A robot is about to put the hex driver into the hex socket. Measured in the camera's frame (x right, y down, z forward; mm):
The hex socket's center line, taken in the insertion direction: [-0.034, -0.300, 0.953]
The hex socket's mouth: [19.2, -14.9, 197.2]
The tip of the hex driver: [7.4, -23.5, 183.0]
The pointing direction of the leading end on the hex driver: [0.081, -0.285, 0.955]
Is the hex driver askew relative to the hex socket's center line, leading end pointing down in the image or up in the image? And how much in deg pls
Down, 1 degree
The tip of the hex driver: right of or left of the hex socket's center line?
Left
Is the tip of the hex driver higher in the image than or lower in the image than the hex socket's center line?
Higher
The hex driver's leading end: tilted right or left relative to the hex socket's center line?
Right
